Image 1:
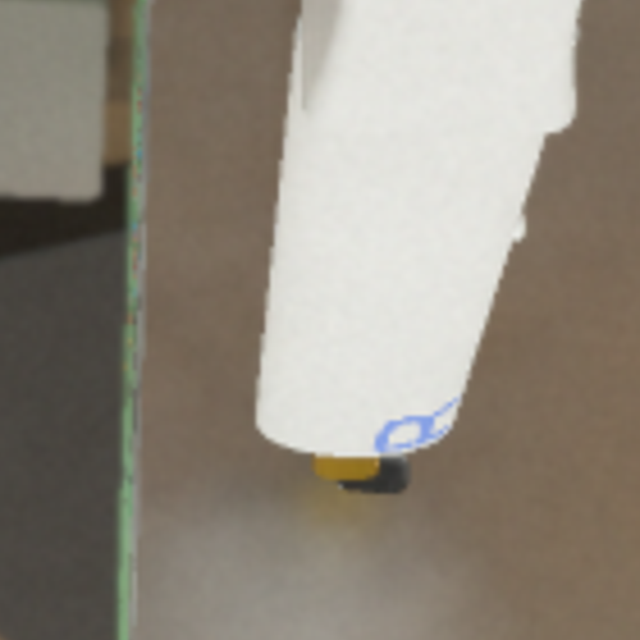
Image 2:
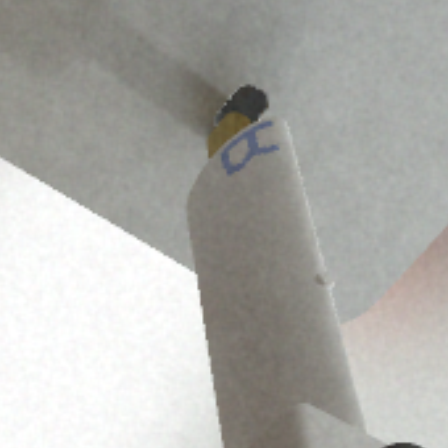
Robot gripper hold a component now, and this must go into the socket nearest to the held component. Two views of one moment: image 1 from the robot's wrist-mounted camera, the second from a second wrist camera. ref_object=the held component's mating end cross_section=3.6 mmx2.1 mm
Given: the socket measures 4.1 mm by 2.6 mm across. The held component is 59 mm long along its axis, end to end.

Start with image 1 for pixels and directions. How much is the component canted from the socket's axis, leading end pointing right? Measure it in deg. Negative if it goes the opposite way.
2
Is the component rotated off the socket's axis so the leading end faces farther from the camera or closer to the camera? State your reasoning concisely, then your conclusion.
Leading end at (344, 462)
30 mm back along its center line: (416, 126)
If it were straight, that would be at (466, 75)
The difference has a component of 60.2 px closer to the camera
At about 20.8 px/mm, that's 60.2 / 20.8 = 2.9 mm
Its tail end leans asin(2.9 / 30) = 6° that way, so its leading end points farther from the camera
=> farther
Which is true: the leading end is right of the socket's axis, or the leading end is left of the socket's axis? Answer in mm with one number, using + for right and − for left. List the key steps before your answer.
Leading end at (344, 462), socket at (372, 470)
Gap along the axis ≈ 0.6 mm
Pushed straight in, it lands at (343, 468)
Its miss has a component of 28.7 px left
Scale that way ≈ 18.01 px/mm
Offset = 28.7 / 18.01 = 1.6 mm
=> -1.6
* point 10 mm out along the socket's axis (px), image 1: (407, 369)
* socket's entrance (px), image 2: (241, 111)
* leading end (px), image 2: (228, 131)
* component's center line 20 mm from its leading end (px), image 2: (264, 306)
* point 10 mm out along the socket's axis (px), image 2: (256, 178)
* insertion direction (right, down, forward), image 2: [0.03, -0.46, 0.89]
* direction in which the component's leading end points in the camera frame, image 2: [0.00, -0.55, 0.84]
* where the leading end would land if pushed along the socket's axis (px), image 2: (227, 128)
